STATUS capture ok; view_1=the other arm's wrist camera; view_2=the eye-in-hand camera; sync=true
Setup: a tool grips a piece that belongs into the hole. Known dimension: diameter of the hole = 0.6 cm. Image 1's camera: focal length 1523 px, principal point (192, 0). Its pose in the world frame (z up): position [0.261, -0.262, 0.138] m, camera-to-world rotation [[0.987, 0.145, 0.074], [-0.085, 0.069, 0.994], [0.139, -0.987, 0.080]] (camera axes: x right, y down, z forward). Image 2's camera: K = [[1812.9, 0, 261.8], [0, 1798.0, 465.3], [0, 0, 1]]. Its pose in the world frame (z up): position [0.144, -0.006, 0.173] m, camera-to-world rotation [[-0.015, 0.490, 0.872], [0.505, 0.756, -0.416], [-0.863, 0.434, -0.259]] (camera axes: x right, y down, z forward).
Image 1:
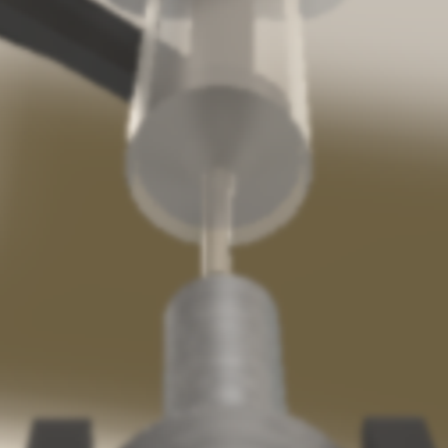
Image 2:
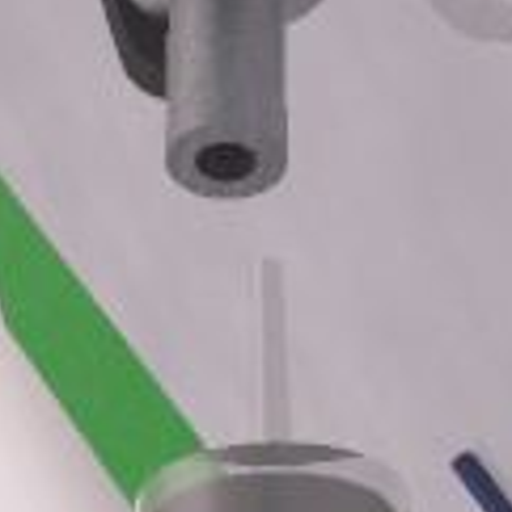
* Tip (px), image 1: (215, 281)
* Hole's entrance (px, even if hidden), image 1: (221, 320)
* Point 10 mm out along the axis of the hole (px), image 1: (219, 264)
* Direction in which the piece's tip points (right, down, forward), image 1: [-0.03, 0.41, -0.91]
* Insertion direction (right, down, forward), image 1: [0.00, 0.43, -0.90]
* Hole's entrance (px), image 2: (226, 162)
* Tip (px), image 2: (267, 265)
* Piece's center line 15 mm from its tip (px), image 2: (270, 406)
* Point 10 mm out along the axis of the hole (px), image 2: (226, 246)
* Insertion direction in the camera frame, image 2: [-0.01, -0.87, 0.49]
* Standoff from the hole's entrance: 12.0 mm
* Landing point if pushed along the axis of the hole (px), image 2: (266, 163)
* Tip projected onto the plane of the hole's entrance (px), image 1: (217, 349)

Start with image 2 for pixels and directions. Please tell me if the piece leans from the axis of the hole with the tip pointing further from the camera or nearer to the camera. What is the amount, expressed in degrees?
2° nearer

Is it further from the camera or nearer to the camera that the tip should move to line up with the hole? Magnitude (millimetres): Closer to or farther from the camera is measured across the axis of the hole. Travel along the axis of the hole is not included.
0.2 mm nearer

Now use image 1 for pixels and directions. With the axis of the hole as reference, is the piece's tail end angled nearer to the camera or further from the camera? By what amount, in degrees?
1° further
